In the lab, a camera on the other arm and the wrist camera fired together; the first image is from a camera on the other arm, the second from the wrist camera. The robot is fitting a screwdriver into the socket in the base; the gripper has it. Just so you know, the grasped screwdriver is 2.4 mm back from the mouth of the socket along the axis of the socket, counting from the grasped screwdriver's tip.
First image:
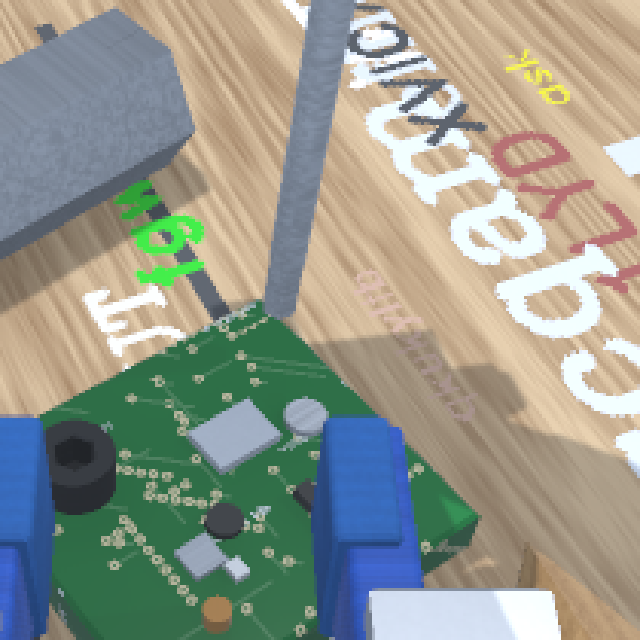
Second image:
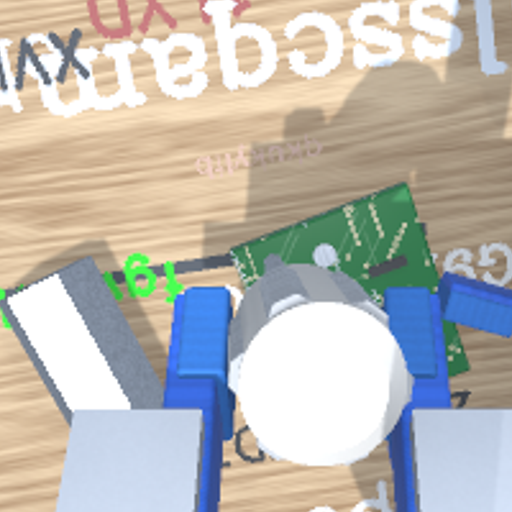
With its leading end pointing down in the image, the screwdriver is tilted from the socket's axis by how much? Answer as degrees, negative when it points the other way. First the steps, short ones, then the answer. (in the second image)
Leading end at x=272, y=262
50 mm back along its center line: x=286, y=296
If it were straight, that would be at x=273, y=299
The difference has a component of 3.1 px up in the image
At about 4.91 px/mm, that's 3.1 / 4.91 = 0.6 mm
Its tail end leans asin(0.6 / 50) = 1° that way, so its leading end points down in the image
Answer: 1
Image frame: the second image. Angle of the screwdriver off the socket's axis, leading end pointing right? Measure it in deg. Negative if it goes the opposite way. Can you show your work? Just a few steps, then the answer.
Leading end at x=272, y=262
50 mm back along its center line: x=286, y=296
If it were straight, that would be at x=273, y=299
The difference has a component of 13.6 px right
At about 4.99 px/mm, that's 13.6 / 4.99 = 2.7 mm
Its tail end leans asin(2.7 / 50) = 3° that way, so its leading end points left
Answer: -3
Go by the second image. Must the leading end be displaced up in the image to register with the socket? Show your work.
Leading end at x=272, y=262, socket at x=334, y=386
Gap along the axis ≈ 2.4 mm
Pushed straight in, it lands at x=272, y=261
Its miss has a component of 126.3 px up in the image
Scale that way ≈ 3.73 px/mm
Offset = 126.3 / 3.73 = 33.9 mm
Answer: no
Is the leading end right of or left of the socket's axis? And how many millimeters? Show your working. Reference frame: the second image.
Leading end at x=272, y=262, socket at x=334, y=386
Gap along the axis ≈ 2.4 mm
Pushed straight in, it lands at x=272, y=261
Its miss has a component of 61.4 px left
Scale that way ≈ 3.82 px/mm
Offset = 61.4 / 3.82 = 16.1 mm
Answer: left, 16.1 mm
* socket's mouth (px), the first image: x=74, y=452
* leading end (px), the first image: x=278, y=308
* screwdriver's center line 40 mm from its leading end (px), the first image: x=318, y=85
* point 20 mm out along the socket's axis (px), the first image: x=66, y=353
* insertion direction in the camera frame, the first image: [-0.02, 0.55, 0.83]
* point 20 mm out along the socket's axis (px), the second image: x=339, y=410
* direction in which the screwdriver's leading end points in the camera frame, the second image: [-0.09, -0.24, 0.97]
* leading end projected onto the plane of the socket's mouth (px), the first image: x=277, y=319
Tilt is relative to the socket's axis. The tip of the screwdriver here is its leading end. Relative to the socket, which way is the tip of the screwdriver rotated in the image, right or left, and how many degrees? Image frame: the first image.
Left, 2 degrees
